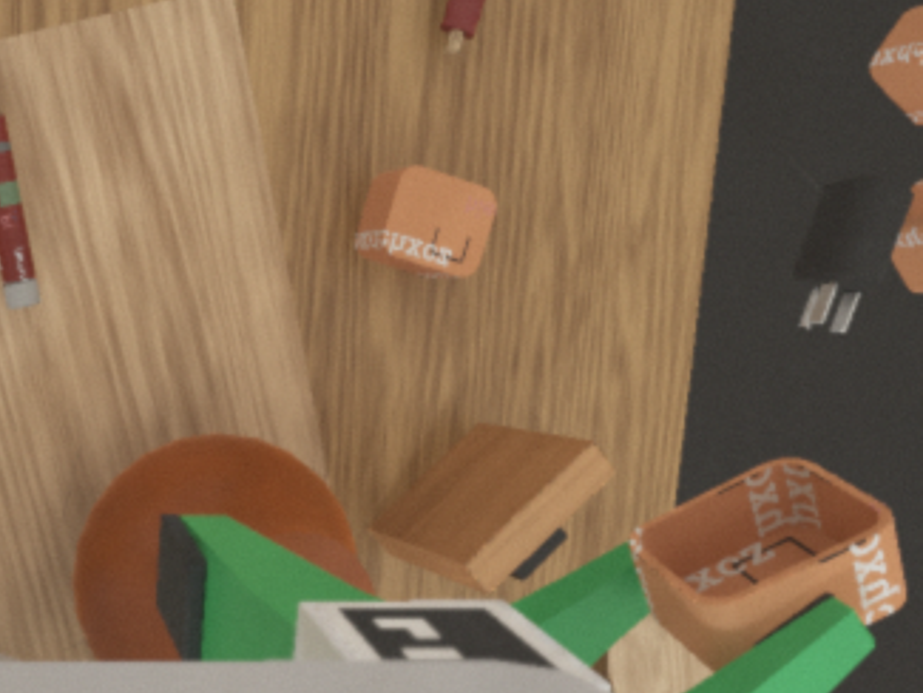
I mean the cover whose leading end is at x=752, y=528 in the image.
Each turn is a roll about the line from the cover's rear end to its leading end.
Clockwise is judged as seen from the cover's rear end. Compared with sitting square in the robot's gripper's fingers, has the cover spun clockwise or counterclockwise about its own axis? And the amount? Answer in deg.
2° counterclockwise

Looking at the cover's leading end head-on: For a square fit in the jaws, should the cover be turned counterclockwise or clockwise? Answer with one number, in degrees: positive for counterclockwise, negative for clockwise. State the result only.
2

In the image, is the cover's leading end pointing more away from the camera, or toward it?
toward

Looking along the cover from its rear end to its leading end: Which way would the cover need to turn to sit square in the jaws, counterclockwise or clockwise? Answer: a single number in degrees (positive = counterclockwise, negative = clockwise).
-2

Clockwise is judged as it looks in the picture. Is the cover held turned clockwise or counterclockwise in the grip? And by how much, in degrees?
2° clockwise
